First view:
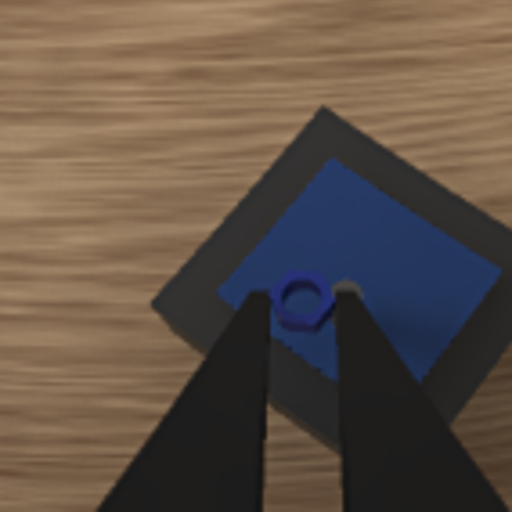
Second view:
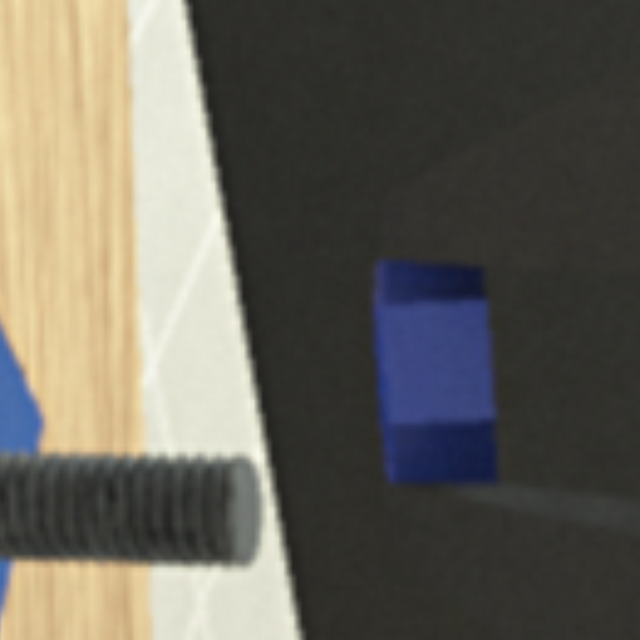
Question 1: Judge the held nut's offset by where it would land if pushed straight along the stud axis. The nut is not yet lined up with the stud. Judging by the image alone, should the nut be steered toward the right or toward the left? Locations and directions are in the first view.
Toward the right

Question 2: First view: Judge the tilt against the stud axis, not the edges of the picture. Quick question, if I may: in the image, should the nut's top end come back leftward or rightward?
It should come back 3° rightward.

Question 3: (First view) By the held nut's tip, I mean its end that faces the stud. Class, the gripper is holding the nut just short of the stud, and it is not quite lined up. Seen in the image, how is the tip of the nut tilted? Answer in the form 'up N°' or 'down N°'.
down 11°

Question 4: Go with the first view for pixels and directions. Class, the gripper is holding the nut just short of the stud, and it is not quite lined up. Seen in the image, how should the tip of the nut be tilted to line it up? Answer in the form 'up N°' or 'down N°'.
up 11°

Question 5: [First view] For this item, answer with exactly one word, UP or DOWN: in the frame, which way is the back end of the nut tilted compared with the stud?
UP

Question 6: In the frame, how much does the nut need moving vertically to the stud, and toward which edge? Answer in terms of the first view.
4 mm, toward the top edge
